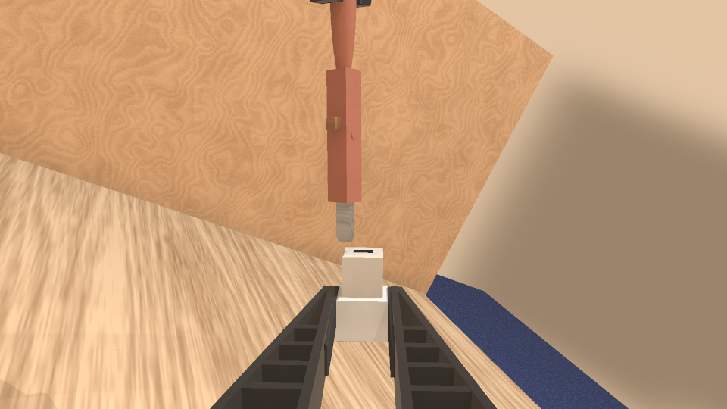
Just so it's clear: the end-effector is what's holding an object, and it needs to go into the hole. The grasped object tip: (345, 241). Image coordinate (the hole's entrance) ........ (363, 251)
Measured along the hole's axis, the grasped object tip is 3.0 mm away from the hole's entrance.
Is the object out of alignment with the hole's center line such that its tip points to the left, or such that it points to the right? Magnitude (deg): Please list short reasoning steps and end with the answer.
Tip at (345, 241)
50 mm back along its center line: (343, 49)
If it were straight, that would be at (345, 46)
The difference has a component of 2.3 px to the left
At about 3.97 px/mm, that's 2.3 / 3.97 = 0.6 mm
Its rear end leans asin(0.6 / 50) = 1° that way, so its tip points to the right
Final answer: right, 1°

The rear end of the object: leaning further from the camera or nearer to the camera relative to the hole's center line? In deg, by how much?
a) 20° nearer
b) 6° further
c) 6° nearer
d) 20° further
b

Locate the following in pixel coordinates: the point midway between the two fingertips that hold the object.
(340, 4)

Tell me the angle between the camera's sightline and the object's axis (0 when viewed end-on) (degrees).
80°

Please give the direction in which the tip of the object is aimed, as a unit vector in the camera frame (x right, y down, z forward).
[0.00, 0.99, 0.11]

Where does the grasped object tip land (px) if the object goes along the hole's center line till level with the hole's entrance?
(345, 252)
